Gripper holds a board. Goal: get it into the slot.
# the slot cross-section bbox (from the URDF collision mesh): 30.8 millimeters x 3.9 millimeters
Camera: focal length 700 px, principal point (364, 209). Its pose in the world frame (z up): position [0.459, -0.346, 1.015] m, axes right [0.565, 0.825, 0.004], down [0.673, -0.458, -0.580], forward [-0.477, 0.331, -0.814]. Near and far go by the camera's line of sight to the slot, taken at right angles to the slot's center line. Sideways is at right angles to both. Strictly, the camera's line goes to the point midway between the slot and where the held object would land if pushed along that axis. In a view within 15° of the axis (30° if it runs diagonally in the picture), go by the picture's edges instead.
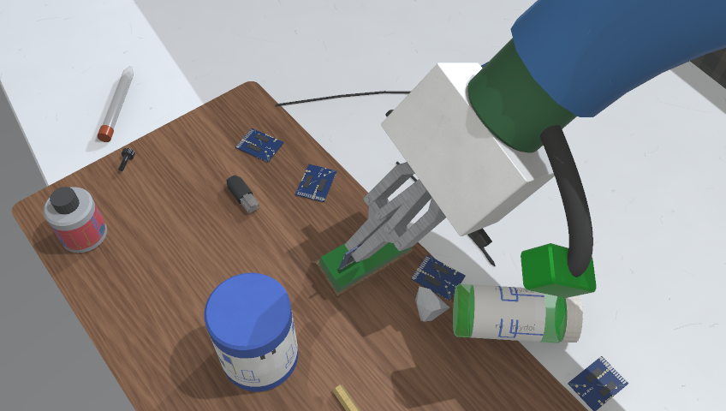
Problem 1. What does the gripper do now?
It's lined up and straight, so push it straight in.
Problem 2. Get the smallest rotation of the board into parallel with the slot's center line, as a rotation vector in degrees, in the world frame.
[0, 0, 0]
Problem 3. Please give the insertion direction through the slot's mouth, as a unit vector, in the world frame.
[-0.26, 0.00, -0.96]
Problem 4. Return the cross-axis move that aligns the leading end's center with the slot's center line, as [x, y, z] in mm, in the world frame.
[-0.1, 0.8, 0.0]
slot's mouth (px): (353, 262)
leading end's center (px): (353, 260)
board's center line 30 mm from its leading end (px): (359, 248)
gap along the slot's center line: 7.2 mm
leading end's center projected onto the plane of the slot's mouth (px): (352, 263)
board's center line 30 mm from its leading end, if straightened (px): (359, 248)
